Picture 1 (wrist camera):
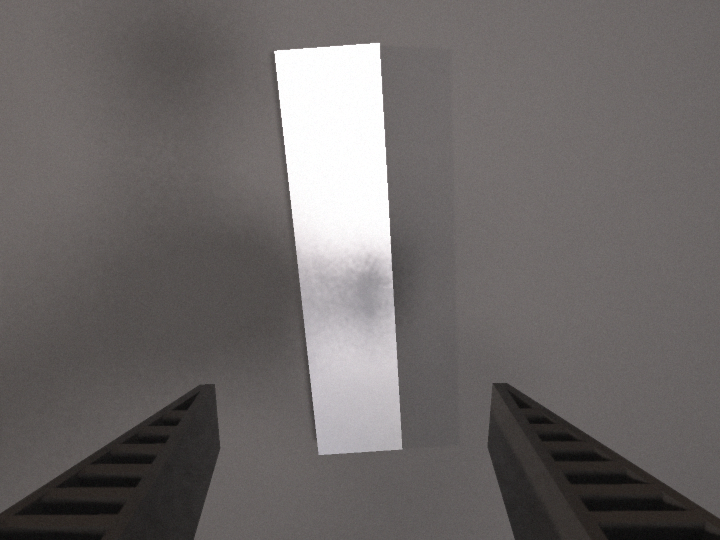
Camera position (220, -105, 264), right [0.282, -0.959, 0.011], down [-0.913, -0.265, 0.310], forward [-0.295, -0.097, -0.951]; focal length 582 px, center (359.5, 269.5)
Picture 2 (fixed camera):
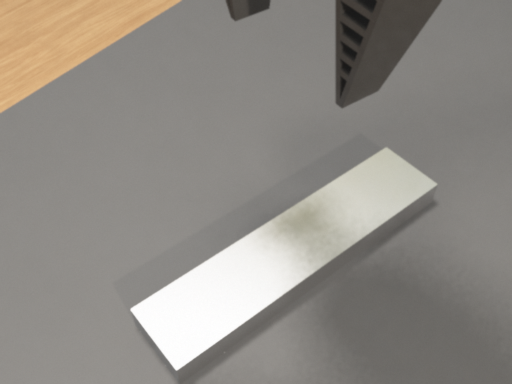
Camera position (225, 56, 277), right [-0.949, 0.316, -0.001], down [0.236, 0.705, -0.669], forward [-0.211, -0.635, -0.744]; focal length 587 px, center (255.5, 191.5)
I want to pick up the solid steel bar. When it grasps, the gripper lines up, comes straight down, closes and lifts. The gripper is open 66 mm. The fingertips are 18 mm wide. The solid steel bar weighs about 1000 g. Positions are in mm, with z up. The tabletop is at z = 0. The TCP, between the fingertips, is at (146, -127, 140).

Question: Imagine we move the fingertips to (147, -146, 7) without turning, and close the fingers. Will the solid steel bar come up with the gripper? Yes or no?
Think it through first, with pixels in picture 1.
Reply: Open fingertips: (321, 264) and (463, 264)
Their height above the table: 7 mm
Way in: a finger hits the solid steel bar at (320, 252).
Answer: No
